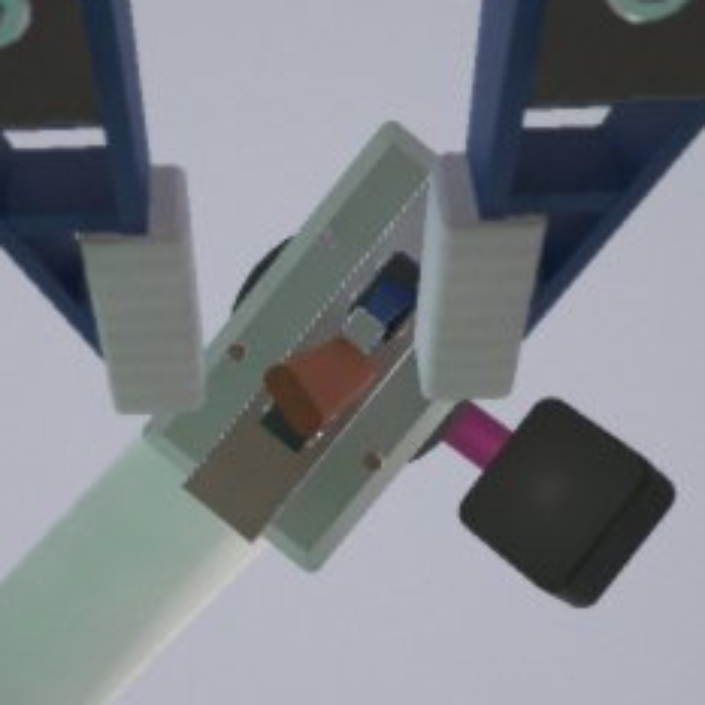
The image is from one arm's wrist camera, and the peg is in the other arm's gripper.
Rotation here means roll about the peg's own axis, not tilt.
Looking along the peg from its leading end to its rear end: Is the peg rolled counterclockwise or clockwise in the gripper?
clockwise
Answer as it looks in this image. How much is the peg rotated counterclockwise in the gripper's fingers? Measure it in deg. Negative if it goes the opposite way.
-16.8
